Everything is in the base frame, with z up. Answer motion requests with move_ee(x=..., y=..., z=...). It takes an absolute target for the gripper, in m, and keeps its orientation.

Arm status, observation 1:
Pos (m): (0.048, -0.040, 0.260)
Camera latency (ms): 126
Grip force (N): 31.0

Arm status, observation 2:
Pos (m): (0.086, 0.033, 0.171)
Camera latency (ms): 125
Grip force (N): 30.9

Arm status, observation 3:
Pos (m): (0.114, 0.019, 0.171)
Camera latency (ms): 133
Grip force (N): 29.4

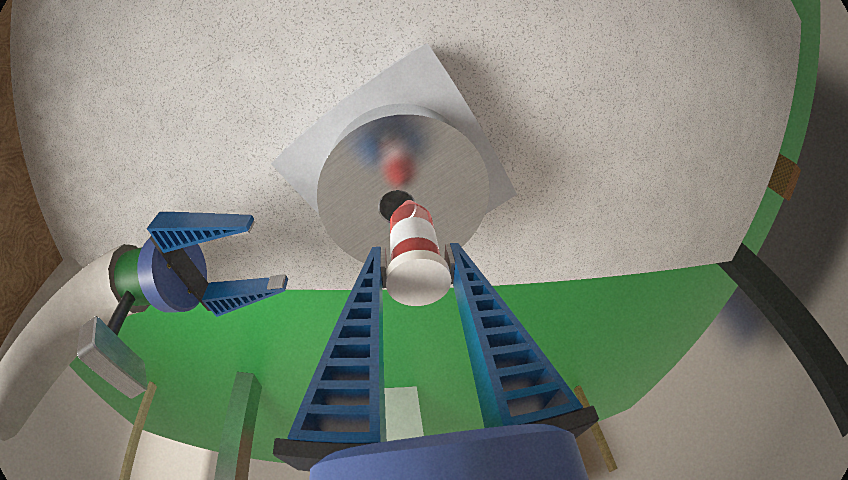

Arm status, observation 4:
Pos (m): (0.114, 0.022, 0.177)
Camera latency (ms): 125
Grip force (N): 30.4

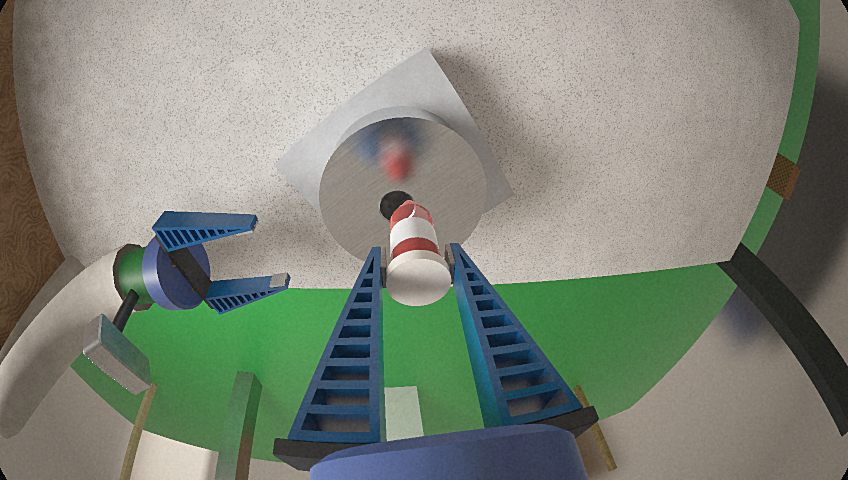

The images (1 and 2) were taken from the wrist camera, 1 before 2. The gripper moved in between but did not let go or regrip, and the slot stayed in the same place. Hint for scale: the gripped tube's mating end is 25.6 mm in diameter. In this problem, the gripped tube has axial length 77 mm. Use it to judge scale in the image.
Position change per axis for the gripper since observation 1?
(0.066, 0.062, -0.083)

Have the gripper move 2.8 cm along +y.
move_ee(x=0.114, y=0.050, z=0.177)
